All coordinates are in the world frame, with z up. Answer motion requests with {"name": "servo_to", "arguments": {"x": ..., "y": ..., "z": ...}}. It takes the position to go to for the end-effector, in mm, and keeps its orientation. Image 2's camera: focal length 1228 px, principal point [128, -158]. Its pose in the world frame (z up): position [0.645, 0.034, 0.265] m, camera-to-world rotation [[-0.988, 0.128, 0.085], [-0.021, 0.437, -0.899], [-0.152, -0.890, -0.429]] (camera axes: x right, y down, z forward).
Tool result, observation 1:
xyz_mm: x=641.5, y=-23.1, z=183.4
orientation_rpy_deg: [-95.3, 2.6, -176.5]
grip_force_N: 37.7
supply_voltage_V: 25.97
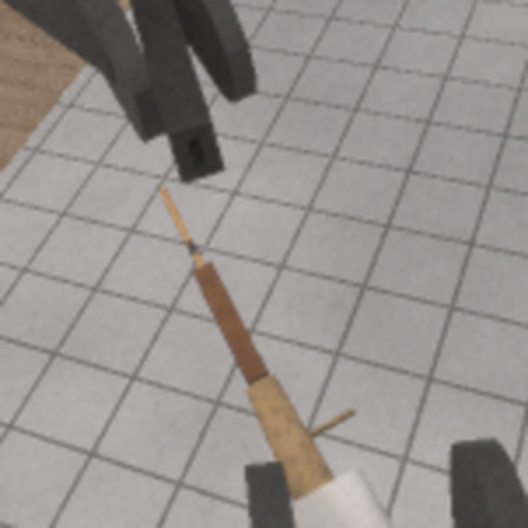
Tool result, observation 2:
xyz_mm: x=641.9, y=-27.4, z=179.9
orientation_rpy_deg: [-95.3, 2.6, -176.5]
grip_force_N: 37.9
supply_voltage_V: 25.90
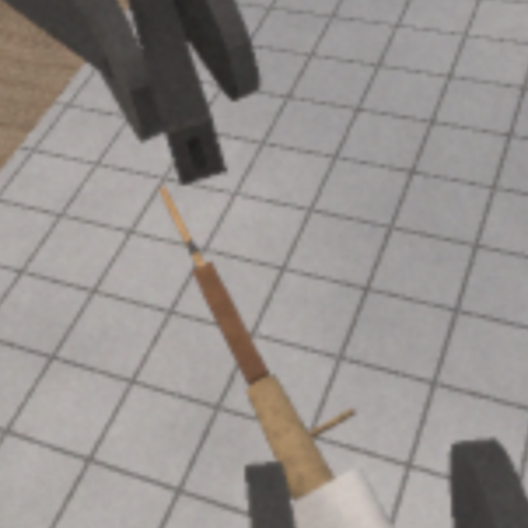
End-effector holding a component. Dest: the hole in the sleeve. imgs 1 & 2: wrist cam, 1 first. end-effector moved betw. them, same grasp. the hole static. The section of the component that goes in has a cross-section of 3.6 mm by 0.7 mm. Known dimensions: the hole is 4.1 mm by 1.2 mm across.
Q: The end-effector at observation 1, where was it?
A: x=641.5, y=-23.1, z=183.4
